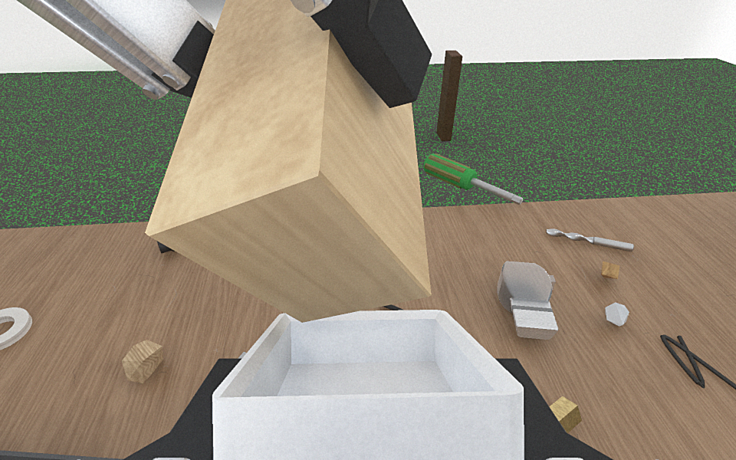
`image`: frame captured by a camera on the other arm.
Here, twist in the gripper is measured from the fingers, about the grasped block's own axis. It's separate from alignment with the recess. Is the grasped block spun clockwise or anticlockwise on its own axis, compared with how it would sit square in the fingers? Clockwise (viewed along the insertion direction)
Anticlockwise
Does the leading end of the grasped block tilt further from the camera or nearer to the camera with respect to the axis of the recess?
Nearer
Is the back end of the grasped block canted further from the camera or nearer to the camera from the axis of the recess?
Further
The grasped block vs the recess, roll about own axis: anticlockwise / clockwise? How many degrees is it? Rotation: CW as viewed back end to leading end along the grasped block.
28° clockwise
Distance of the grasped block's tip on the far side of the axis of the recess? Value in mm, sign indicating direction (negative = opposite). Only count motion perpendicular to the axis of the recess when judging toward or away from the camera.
-7
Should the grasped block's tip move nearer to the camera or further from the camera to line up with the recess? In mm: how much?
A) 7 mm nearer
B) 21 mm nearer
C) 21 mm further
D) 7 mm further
D
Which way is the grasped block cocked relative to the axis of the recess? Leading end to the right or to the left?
Left
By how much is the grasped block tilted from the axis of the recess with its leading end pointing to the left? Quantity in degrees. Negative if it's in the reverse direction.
2
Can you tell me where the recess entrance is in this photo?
(365, 340)
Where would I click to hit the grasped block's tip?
(307, 270)
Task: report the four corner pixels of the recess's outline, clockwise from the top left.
(290, 314), (434, 312), (501, 385), (235, 392)
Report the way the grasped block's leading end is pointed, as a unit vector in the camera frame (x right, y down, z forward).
[0.01, 0.83, -0.55]
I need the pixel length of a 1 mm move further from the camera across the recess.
1.3
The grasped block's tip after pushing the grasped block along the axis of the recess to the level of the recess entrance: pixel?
(308, 351)
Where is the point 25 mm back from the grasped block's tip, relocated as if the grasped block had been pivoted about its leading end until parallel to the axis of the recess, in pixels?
(306, 151)
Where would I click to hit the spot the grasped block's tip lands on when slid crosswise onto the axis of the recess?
(364, 266)
